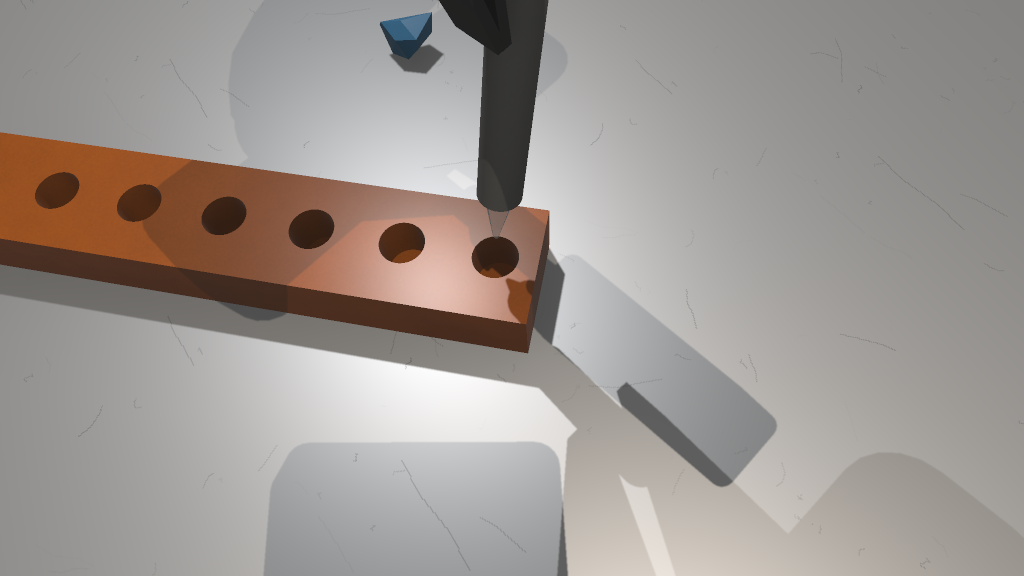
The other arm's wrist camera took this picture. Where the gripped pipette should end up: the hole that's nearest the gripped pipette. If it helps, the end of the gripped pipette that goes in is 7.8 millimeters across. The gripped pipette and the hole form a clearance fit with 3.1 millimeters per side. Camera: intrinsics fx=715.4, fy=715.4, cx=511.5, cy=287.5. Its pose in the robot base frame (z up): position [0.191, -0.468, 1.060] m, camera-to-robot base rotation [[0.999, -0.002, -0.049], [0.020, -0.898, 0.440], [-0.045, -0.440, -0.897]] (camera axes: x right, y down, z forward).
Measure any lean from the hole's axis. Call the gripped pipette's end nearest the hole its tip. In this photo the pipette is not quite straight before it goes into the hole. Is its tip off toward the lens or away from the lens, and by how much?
Toward the lens, 6°

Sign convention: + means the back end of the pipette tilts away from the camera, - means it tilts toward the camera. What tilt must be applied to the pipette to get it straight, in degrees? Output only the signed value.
-6

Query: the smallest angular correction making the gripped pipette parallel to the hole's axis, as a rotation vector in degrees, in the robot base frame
[7, -7, 0]

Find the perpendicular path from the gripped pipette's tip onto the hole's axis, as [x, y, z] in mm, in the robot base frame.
[-1.1, 1.2, 0.0]

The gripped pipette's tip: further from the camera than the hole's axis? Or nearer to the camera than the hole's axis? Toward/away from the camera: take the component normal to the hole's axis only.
nearer

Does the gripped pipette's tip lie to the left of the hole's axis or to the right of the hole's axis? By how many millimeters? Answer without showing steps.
0.9 mm right

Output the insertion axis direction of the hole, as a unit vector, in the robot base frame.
[0.00, 0.00, -1.00]

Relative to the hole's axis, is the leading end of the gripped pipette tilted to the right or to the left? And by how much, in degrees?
8° left
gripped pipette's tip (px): (495, 236)
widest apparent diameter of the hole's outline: 47 px
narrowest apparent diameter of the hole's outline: 41 px
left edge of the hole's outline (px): (471, 260)
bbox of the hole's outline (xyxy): [471, 236, 519, 278]
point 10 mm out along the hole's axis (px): (493, 239)
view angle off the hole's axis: 29°
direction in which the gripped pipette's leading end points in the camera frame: [-0.07, 0.55, 0.83]
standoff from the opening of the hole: 14.0 mm
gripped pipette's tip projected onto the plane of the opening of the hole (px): (498, 260)
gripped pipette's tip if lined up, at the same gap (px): (492, 232)
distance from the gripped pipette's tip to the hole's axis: 1.6 mm
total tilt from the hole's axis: 10°
